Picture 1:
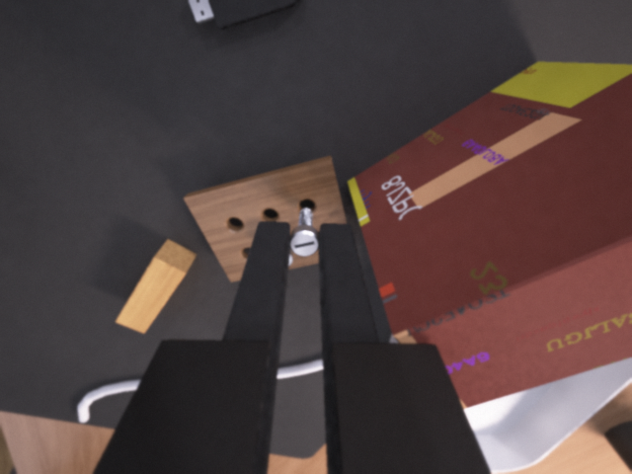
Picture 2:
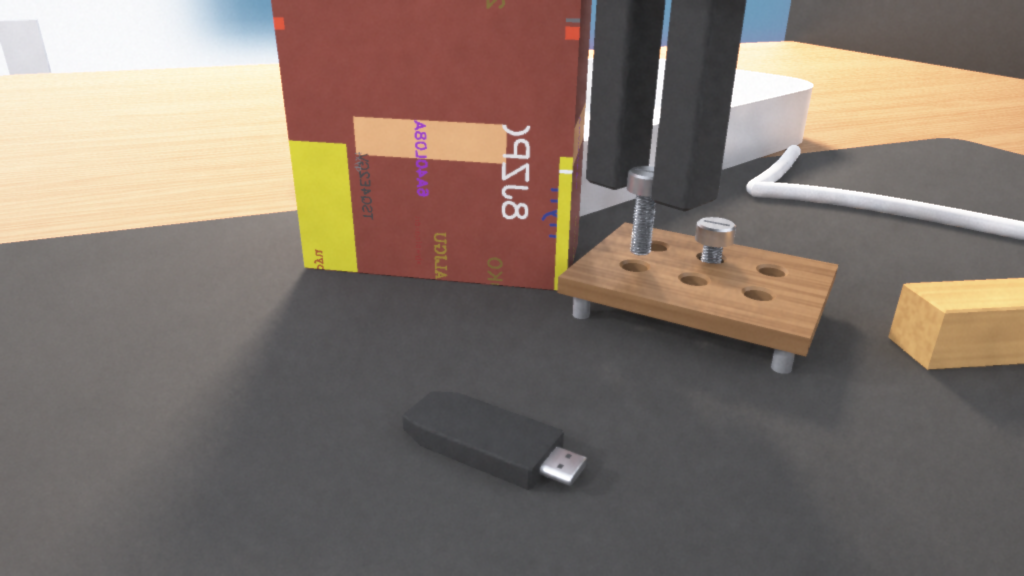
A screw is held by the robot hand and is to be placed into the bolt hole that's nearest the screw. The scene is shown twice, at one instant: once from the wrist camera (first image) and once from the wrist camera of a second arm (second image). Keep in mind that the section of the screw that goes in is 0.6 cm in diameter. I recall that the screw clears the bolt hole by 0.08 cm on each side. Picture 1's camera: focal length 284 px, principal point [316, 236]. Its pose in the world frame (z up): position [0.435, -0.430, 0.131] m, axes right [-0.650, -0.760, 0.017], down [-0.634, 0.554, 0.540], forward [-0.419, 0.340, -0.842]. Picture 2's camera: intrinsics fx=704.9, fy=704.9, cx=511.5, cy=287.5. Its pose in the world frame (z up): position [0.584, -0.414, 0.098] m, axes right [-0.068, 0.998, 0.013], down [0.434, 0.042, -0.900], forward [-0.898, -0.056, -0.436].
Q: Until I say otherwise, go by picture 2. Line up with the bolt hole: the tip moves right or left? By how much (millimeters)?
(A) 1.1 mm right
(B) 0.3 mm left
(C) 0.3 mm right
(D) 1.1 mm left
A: D
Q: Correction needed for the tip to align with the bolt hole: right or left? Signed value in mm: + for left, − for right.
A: 1.1
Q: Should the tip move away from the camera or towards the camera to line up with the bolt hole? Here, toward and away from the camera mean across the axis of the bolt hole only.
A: towards
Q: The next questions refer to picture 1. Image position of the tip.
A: [306, 214]
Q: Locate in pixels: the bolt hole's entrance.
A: [307, 207]
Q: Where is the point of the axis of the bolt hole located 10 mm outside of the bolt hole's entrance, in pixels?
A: [306, 217]
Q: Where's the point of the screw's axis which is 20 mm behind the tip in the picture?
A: [304, 238]
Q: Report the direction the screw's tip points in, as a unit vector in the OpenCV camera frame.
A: [0.00, -0.54, 0.84]
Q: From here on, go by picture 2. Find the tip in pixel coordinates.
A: [640, 251]
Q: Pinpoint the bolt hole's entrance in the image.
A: [634, 265]
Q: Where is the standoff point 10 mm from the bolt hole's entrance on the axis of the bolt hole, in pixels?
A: [638, 234]
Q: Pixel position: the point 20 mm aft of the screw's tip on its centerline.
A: [647, 186]
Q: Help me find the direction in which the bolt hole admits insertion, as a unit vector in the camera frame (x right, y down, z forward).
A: [-0.01, 0.90, 0.44]
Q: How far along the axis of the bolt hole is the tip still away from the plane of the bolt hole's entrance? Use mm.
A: 4.1 mm
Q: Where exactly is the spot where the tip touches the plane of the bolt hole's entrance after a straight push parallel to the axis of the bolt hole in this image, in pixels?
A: [638, 264]
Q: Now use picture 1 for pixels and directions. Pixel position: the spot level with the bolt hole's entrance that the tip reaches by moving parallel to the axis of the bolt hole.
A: [306, 210]
